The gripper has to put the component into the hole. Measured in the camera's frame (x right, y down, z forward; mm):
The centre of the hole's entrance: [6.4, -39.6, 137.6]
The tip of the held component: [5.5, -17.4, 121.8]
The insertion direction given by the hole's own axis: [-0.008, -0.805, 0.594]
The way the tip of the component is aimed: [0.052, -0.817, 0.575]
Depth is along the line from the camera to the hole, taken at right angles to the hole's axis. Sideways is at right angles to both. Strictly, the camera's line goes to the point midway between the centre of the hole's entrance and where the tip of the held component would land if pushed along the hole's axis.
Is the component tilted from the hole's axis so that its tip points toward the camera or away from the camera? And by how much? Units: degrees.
toward, 1°
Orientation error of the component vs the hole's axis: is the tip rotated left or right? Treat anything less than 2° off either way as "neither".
right
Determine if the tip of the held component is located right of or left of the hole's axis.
left
